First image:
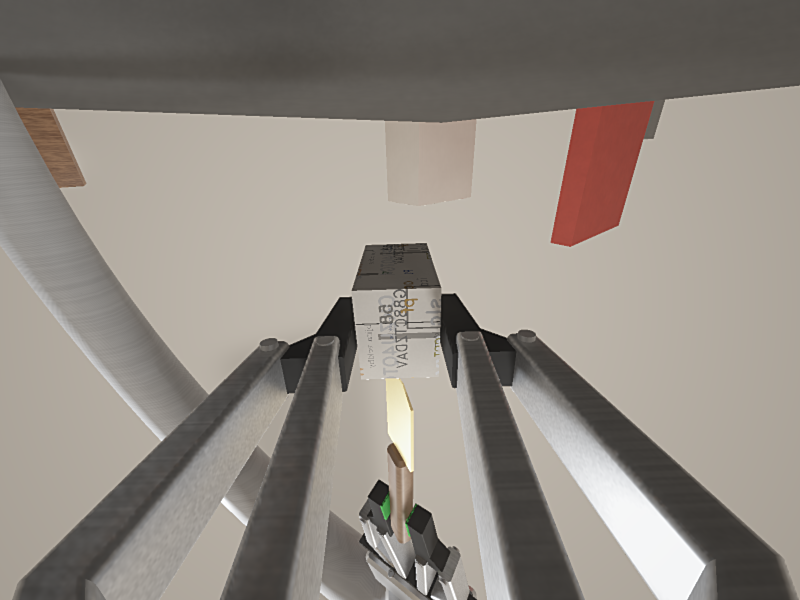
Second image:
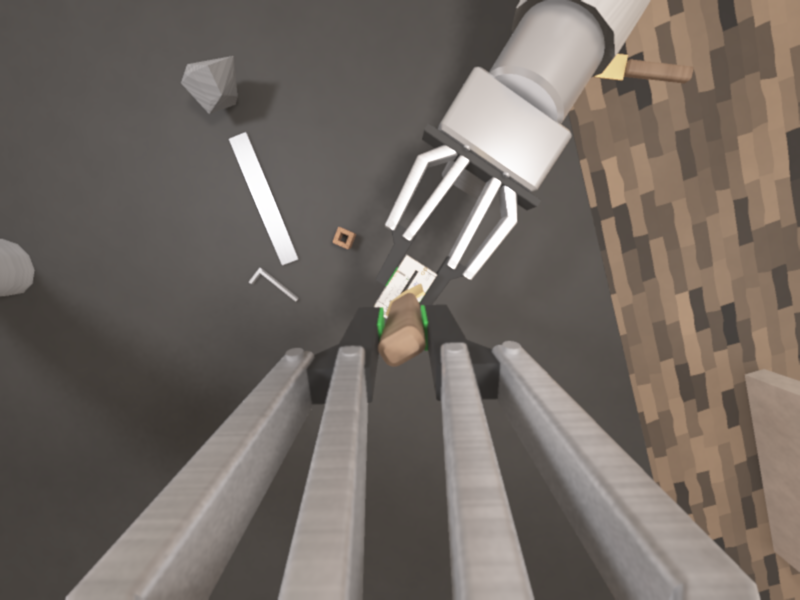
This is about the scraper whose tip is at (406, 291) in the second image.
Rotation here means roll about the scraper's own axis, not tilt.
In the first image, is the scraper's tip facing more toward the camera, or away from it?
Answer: toward

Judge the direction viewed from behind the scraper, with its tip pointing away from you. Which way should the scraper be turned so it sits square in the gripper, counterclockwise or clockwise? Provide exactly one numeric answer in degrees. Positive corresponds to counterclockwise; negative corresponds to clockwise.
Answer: -29

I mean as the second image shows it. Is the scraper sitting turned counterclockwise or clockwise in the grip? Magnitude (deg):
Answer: 29° counterclockwise
